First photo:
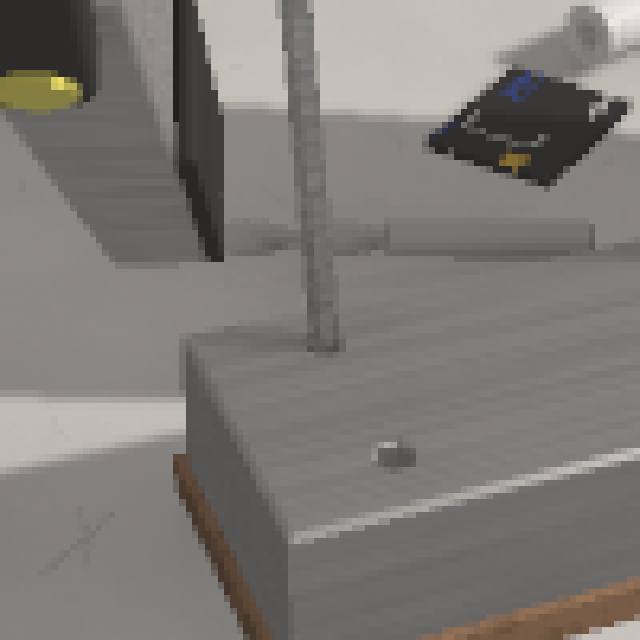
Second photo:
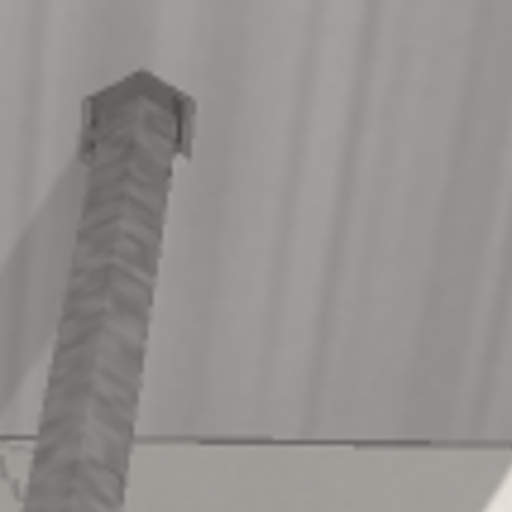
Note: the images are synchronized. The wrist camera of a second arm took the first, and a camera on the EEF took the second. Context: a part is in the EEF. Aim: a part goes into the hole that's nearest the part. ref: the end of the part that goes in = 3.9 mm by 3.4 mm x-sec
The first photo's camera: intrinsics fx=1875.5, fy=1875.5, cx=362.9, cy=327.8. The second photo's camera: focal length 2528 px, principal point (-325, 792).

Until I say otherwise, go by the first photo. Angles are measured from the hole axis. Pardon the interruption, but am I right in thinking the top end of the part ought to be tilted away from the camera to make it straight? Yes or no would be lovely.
No
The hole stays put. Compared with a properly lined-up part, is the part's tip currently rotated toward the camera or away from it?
The tip is rotated 7° toward the camera.
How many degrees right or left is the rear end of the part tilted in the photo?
5° left.
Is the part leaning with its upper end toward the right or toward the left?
Its upper end is leaning toward the left.
